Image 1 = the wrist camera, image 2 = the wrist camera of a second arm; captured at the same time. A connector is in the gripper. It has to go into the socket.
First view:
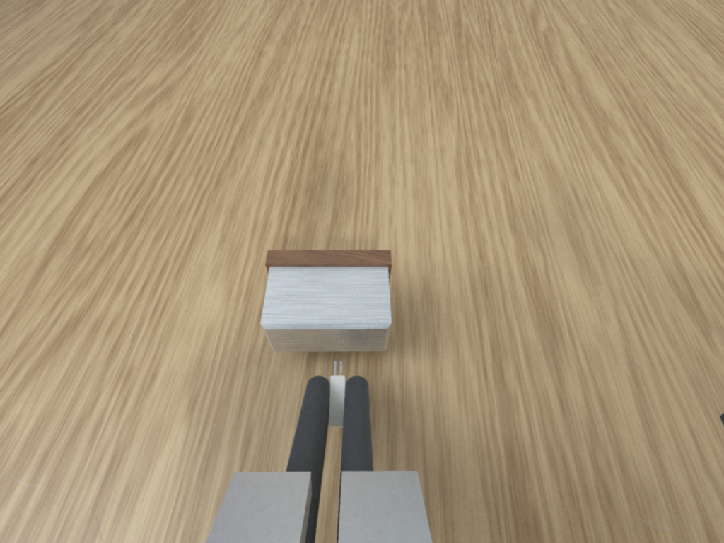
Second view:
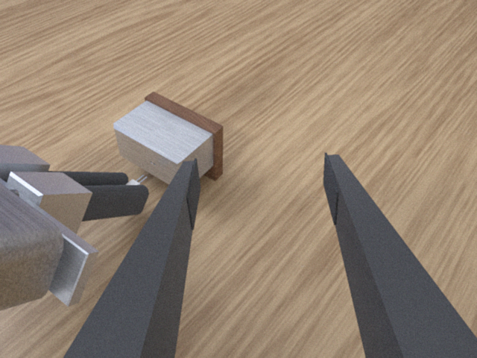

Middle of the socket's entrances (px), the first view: (339, 341)
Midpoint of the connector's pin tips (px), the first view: (338, 361)
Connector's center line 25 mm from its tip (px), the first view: (337, 419)
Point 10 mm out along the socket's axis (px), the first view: (338, 362)
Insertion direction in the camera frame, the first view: [-0.01, -0.82, 0.57]
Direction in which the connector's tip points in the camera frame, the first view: [-0.02, -0.82, 0.58]
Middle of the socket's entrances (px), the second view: (152, 163)
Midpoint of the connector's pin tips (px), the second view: (145, 176)
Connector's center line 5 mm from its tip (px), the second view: (139, 181)
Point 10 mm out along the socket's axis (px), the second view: (141, 172)
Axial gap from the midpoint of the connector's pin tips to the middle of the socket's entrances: 7.1 mm
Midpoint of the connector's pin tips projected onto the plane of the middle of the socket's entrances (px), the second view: (153, 169)
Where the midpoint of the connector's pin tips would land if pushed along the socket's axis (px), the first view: (338, 346)

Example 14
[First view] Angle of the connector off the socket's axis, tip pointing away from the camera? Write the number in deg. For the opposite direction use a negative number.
0.5

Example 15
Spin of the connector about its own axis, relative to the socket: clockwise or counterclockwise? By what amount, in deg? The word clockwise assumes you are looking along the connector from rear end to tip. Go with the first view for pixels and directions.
Hard to tell from this view: probably between 41.0 degrees clockwise and 22.0 degrees counterclockwise. I'd look again from closer, or from another side.

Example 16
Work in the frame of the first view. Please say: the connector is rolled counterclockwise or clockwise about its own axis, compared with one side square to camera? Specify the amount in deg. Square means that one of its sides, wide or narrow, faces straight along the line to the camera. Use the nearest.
Can't tell exactly from this view: somewhere between 42.0 degrees clockwise and 21.0 degrees counterclockwise. I'd look again from closer, or from another side.

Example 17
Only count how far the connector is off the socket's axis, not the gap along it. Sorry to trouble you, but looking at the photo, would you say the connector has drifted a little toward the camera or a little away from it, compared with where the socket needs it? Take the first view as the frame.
away

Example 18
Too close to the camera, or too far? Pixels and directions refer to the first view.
Too far.

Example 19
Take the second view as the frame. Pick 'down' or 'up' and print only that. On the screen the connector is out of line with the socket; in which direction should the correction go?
up

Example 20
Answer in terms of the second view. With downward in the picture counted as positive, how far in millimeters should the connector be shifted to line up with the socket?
-3.2 mm
